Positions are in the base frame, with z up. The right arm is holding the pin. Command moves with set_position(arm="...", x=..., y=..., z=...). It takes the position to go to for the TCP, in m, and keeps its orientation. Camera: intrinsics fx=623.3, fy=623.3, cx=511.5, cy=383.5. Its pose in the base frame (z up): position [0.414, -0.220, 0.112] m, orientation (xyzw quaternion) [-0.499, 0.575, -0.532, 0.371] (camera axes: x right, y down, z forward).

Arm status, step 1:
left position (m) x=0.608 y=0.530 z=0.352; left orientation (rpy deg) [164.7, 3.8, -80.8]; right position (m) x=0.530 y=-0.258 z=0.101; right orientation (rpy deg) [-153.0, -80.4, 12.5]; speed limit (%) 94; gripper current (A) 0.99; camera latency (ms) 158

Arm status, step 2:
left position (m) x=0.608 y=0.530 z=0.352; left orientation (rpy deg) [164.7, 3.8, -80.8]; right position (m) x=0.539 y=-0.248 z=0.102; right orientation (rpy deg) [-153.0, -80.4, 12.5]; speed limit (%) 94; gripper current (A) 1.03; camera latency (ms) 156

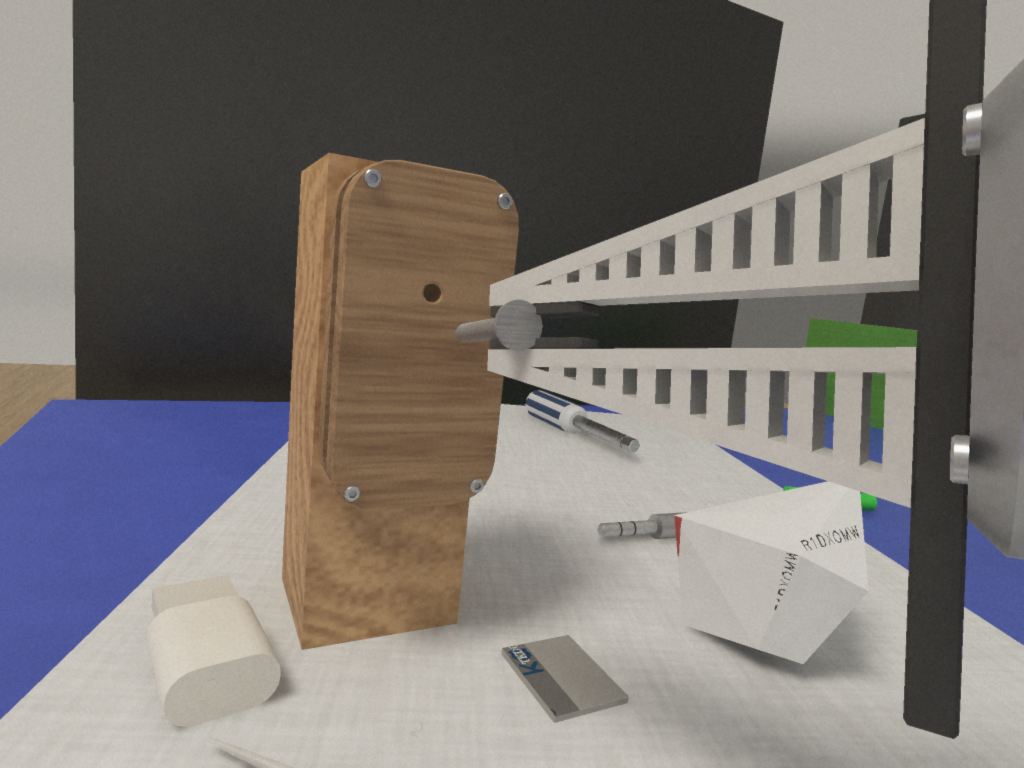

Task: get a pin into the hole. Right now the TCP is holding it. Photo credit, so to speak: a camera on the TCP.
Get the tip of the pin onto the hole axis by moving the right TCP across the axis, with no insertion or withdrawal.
set_position(arm="right", x=0.539, y=-0.247, z=0.111)
